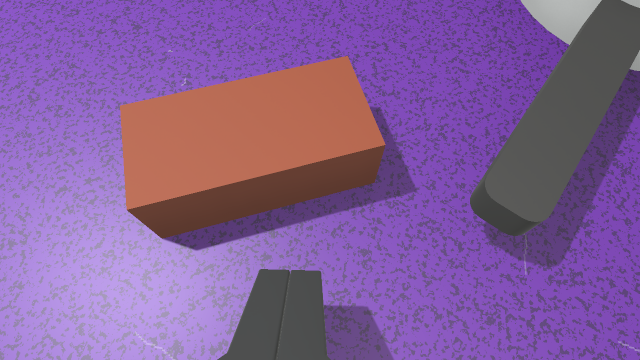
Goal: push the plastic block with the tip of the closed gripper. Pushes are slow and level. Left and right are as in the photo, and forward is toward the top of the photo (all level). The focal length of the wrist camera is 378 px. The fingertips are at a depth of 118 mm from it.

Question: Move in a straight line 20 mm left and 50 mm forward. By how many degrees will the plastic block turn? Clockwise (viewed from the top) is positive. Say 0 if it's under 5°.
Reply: 18

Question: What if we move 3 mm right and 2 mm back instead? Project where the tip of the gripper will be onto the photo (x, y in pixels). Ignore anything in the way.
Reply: [299, 306]

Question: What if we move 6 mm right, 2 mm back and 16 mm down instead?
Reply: [310, 310]
